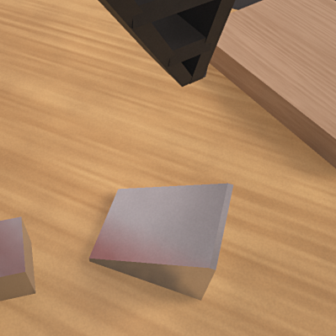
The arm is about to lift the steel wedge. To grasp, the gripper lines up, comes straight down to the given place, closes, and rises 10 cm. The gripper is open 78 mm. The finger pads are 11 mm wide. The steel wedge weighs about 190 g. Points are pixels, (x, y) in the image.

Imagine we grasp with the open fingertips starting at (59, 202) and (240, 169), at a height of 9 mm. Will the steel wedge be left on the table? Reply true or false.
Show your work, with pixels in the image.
Way in: clear.
The fingers overlap it by 6 mm from their tips.
They meet a corner or a slope.
That's too steep for friction to hold.
Answer: true
